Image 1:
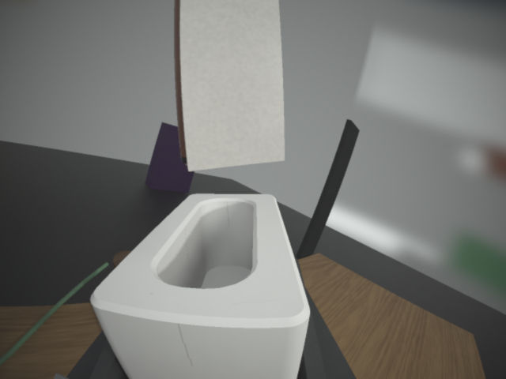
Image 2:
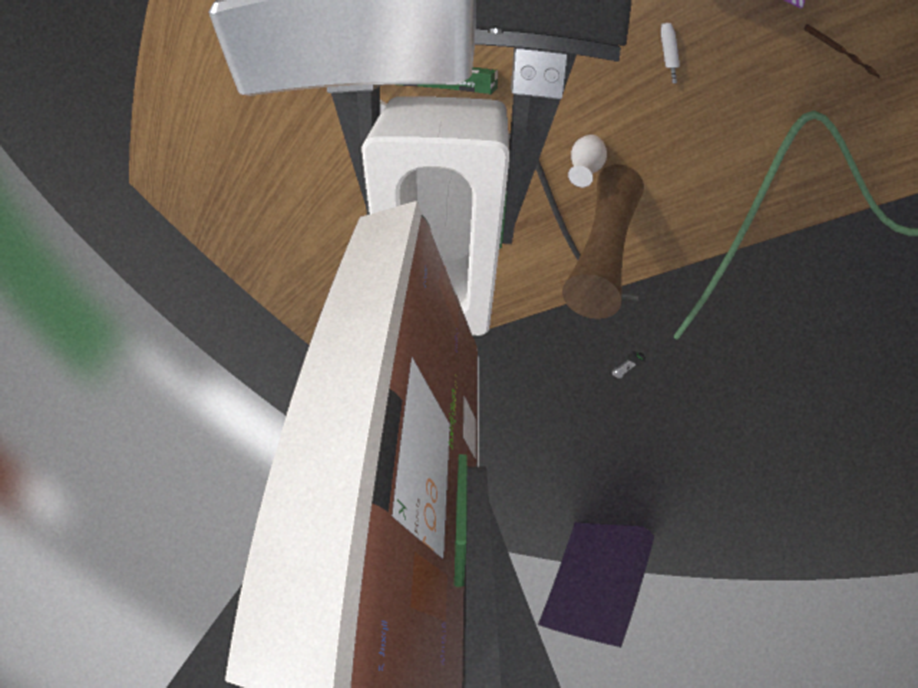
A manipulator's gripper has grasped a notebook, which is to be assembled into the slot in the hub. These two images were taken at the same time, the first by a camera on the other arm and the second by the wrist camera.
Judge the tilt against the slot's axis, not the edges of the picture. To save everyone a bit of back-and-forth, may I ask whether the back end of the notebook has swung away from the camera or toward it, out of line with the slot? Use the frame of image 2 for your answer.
Toward
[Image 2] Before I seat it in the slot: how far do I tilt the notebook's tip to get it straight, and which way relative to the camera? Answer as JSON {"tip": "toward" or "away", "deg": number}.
{"tip": "toward", "deg": 6}
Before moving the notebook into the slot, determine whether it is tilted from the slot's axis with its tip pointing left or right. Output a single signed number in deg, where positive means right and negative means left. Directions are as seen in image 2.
-1
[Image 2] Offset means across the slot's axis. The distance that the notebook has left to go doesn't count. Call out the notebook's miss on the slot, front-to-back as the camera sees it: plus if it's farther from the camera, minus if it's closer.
-6 mm
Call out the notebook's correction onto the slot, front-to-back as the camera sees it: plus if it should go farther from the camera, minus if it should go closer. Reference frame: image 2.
+6 mm
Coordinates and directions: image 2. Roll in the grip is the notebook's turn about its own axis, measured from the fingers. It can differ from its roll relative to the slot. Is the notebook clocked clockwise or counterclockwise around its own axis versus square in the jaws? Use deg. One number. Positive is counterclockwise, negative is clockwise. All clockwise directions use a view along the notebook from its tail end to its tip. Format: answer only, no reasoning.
18
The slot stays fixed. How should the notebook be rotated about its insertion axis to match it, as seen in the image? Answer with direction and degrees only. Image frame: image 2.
clockwise 18 degrees
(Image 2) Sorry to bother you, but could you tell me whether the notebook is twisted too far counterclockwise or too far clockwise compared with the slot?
Counterclockwise
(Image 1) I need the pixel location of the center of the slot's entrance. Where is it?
(217, 225)
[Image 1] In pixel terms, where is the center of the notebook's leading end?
(211, 143)
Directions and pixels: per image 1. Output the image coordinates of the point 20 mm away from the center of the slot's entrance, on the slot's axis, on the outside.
(215, 168)
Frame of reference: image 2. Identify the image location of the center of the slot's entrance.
(436, 254)
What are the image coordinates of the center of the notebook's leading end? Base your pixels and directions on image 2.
(427, 297)
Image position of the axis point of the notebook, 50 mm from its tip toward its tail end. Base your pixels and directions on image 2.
(411, 433)
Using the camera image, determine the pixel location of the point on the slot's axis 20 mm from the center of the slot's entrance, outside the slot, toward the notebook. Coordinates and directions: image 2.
(429, 292)
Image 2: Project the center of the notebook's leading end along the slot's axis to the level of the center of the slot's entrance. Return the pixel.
(436, 242)
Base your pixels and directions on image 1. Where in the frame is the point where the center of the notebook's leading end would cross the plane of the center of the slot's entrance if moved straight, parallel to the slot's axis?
(214, 231)
